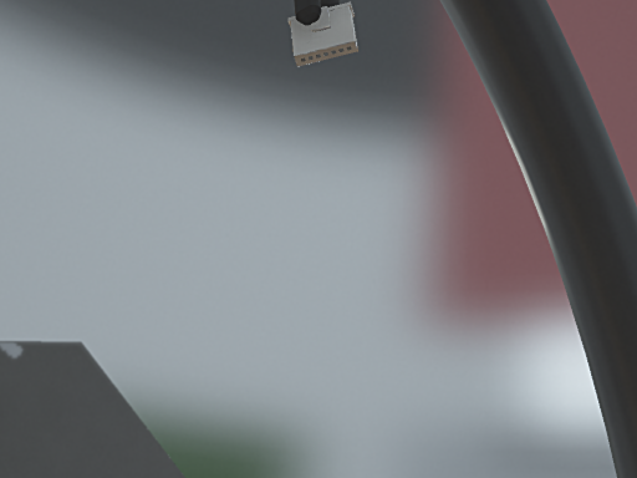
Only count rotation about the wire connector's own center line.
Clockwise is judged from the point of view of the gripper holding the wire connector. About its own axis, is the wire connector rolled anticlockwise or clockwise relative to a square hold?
Anticlockwise
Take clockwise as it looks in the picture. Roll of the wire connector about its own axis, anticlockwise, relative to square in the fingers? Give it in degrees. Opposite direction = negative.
-19
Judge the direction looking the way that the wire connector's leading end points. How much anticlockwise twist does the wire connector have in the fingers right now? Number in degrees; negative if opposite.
19
